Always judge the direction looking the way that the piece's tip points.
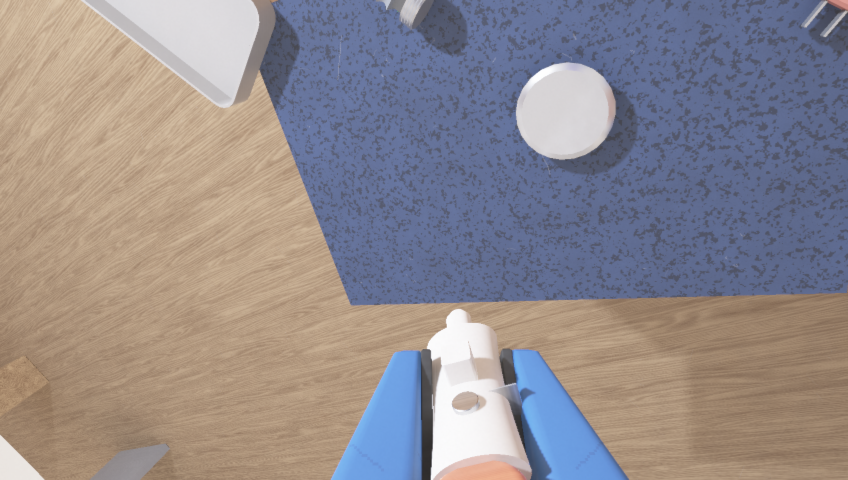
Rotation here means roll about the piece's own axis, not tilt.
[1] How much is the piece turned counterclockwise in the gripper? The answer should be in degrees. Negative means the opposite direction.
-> +17
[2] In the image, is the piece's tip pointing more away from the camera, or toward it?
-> Away
